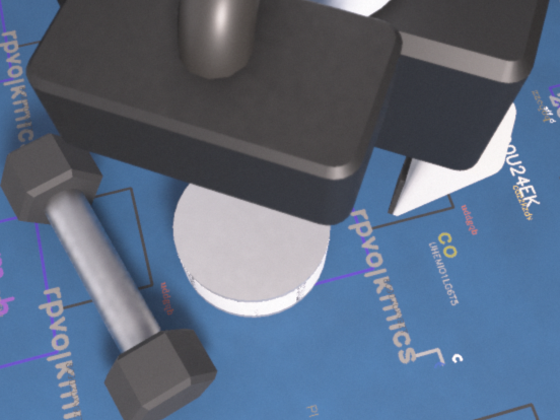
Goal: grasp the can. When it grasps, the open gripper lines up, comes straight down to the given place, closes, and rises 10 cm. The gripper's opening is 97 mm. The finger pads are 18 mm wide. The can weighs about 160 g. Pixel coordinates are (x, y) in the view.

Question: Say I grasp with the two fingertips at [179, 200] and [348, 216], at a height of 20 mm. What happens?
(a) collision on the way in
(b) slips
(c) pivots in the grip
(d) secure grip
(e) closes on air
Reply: d
